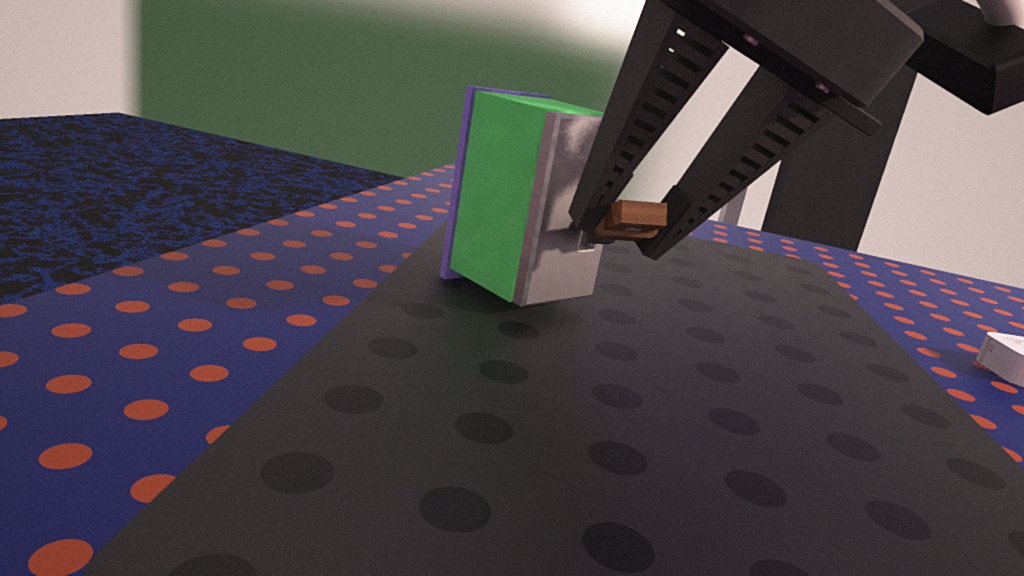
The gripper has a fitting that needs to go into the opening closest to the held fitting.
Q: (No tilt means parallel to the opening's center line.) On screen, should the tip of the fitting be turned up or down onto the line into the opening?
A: up
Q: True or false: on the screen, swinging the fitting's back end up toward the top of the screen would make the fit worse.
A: True
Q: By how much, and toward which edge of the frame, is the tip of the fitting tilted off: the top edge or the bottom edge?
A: 11° toward the bottom edge
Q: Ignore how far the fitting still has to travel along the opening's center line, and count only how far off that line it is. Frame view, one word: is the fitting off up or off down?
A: up
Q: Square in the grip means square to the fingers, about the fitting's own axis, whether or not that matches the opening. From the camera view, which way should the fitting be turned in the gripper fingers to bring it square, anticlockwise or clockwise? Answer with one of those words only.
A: clockwise
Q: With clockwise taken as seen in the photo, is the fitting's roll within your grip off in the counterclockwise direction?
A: Yes
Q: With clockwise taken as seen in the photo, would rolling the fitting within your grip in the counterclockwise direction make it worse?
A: Yes
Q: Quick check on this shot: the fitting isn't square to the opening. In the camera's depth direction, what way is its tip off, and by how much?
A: Away from the camera, 40°
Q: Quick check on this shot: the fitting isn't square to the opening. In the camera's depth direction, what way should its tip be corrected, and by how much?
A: Toward the camera, 40°
